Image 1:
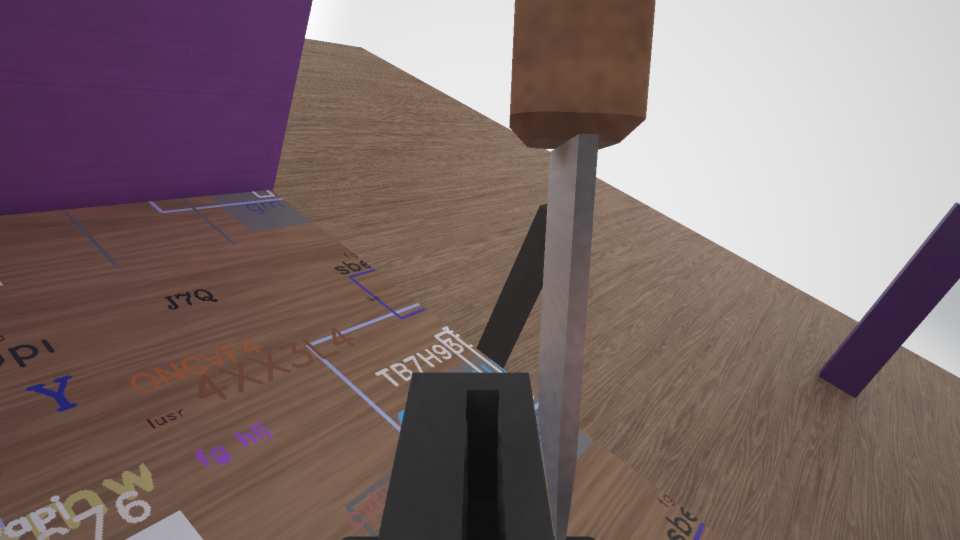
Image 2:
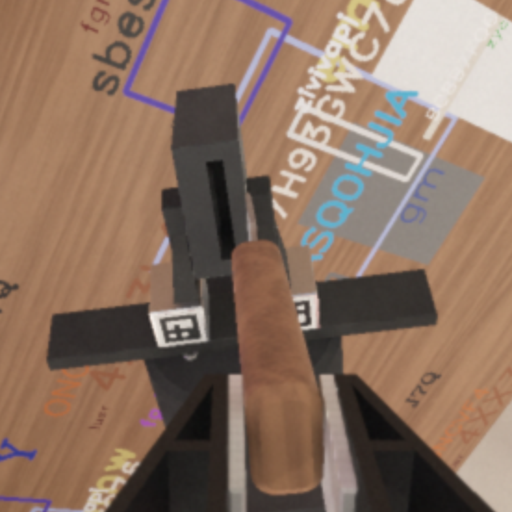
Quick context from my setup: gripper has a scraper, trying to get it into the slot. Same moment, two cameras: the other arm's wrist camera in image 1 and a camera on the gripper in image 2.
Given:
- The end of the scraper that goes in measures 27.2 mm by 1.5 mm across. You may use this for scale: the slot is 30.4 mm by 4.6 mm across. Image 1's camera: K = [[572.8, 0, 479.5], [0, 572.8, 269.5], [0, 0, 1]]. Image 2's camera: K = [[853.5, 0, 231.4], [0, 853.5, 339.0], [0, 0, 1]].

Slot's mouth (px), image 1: (483, 460)
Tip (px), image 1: (548, 470)
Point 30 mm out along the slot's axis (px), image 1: (483, 220)
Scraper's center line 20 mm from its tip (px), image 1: (560, 286)
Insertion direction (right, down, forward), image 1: [0.00, 0.93, 0.36]
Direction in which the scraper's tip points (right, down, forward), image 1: [-0.04, 0.99, 0.16]
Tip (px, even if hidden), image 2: (250, 238)
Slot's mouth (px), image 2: (222, 212)
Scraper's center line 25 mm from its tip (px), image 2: (255, 266)
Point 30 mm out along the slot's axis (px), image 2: (223, 267)
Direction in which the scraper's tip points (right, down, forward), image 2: [-0.03, -0.39, 0.92]
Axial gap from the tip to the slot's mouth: 4.4 mm
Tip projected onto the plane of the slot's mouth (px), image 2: (250, 230)
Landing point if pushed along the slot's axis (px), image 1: (547, 502)

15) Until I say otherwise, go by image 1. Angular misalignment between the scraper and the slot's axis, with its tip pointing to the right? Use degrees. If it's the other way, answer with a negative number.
-1

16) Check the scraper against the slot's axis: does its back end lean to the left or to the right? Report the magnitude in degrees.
1° right

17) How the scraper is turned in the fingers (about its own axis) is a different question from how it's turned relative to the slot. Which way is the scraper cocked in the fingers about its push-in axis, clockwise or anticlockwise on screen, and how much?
anticlockwise, 5°

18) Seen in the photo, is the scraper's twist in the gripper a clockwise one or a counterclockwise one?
It's a counterclockwise twist.

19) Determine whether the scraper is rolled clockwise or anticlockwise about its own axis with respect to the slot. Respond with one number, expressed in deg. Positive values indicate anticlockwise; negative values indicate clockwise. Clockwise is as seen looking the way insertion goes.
-3

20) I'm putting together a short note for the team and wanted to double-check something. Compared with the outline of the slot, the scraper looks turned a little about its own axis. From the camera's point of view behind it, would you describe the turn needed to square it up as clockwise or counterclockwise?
Counterclockwise

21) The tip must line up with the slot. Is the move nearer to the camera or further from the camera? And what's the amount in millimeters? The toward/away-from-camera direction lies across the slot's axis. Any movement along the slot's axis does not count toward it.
6.3 mm further

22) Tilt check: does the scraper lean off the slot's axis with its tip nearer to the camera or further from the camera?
Nearer

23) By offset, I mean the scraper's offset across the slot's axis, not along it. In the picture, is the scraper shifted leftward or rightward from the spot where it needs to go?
It's shifted rightward.

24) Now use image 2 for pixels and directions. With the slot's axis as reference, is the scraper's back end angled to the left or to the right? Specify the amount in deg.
1° right
